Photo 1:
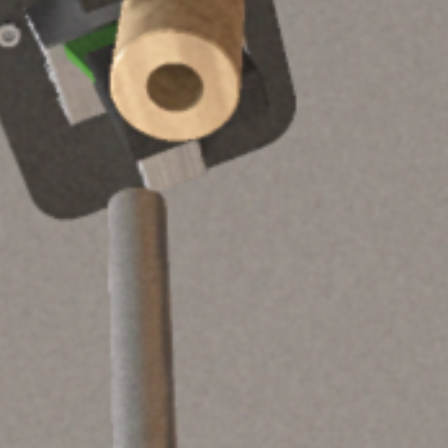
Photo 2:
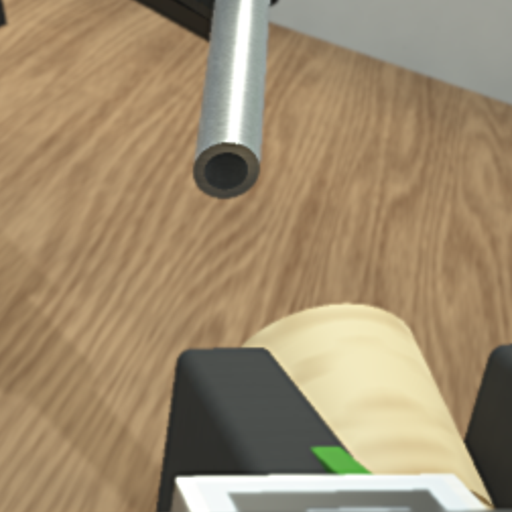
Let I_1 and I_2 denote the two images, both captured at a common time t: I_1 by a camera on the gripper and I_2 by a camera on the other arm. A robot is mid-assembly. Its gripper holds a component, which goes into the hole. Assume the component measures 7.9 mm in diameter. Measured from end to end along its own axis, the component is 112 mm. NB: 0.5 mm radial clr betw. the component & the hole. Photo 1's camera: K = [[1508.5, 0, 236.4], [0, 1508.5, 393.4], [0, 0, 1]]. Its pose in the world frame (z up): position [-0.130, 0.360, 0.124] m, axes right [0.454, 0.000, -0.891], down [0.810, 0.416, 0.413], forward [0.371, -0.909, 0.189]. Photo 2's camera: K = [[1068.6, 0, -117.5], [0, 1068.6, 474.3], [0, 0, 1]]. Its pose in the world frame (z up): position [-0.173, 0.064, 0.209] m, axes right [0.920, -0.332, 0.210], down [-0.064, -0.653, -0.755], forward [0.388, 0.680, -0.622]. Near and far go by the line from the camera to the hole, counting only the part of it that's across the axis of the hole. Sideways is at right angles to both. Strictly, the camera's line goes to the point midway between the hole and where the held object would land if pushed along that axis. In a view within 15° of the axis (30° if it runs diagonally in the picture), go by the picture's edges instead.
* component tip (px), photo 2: [225, 171]
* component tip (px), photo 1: [137, 205]

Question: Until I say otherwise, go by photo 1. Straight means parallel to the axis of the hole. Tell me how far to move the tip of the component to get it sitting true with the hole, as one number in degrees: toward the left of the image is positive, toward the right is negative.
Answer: -7°
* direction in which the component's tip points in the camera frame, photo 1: [-0.06, -0.86, 0.51]
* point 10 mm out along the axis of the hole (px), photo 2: [290, 309]
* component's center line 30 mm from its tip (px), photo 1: [143, 395]
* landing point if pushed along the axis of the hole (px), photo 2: [293, 356]
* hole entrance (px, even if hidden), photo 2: [314, 373]
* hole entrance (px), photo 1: [175, 87]
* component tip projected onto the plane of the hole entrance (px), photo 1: [154, 74]
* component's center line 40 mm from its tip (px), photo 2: [240, 22]
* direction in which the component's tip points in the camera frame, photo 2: [-0.26, 0.73, -0.64]
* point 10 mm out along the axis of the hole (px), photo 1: [170, 125]

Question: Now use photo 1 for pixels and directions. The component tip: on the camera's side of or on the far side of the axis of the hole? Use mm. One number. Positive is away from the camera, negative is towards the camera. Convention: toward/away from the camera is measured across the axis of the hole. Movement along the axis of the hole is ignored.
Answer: -1.8

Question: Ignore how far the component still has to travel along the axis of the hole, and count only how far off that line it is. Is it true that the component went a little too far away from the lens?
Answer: No

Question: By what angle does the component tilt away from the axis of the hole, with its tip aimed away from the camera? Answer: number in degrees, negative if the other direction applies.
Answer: -14

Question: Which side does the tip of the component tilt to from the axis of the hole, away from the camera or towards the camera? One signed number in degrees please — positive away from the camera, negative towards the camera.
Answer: -14

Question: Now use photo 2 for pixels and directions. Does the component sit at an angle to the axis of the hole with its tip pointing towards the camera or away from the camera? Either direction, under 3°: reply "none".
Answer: towards

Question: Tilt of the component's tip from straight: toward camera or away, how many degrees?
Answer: Toward, 9°

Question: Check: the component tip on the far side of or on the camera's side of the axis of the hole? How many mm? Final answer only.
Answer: camera's side, 3.5 mm
